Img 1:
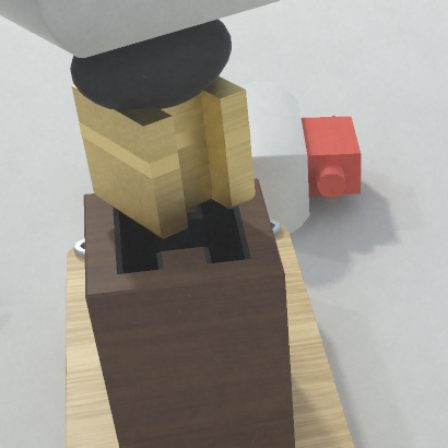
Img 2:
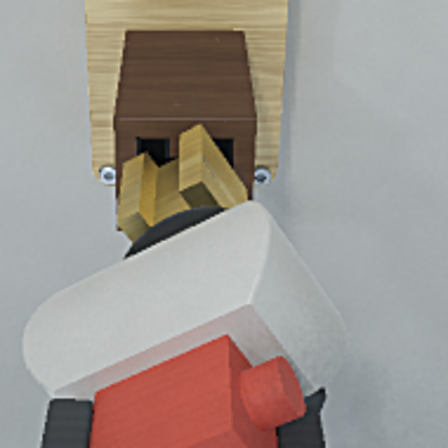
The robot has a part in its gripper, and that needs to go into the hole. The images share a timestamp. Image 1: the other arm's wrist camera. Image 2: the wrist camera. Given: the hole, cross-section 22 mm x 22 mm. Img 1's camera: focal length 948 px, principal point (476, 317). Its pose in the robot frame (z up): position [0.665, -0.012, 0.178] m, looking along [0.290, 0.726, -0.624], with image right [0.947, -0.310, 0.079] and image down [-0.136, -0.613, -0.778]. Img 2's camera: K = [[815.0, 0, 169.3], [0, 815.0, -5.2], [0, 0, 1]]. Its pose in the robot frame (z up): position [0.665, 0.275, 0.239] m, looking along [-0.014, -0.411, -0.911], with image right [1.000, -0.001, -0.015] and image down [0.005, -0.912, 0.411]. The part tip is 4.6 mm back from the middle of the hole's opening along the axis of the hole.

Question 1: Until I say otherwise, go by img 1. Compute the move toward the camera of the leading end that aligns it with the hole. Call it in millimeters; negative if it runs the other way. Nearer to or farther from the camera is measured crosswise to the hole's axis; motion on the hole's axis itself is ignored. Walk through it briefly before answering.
Img 1: leading end at (175, 198), hole at (179, 231)
Img 2: leading end at (185, 173), hole at (184, 177)
Let g be the gap along the axis, d the offset away from img 1's camera, and s the offset to the right in img 1
s ≈ 0.1 mm
In img 1 it looks 6.4 mm out along the axis: 0.84 g + 0.55 d = 6.4
In img 2 it looks -1.0 mm out along the axis: 0.6 g - 0.8 d + 0.01 s = -1.0
Solving: g = 4.6 mm, d = 4.7 mm
Final answer: 4.7
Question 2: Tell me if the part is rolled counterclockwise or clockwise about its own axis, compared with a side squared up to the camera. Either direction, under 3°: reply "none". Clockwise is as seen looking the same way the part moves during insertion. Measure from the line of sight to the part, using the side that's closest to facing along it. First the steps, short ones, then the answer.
Across its leading end, its midline runs from (130, 217) to (218, 180)
Square to the camera, that would run from (120, 203) to (229, 192)
So it's rolled about 32° counterclockwise
Final answer: counterclockwise
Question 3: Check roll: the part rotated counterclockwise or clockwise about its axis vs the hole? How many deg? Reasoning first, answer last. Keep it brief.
Across its leading end, its midline runs from (130, 217) to (218, 180)
Matched to the hole, that would run from (120, 203) to (229, 192)
So it's rolled about 32° counterclockwise
Final answer: counterclockwise, 32°
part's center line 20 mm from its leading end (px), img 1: (161, 102)
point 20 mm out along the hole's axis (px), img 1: (167, 138)
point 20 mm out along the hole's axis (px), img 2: (184, 231)
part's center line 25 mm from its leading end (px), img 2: (184, 243)
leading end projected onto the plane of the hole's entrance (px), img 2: (185, 162)
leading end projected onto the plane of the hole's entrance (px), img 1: (178, 218)
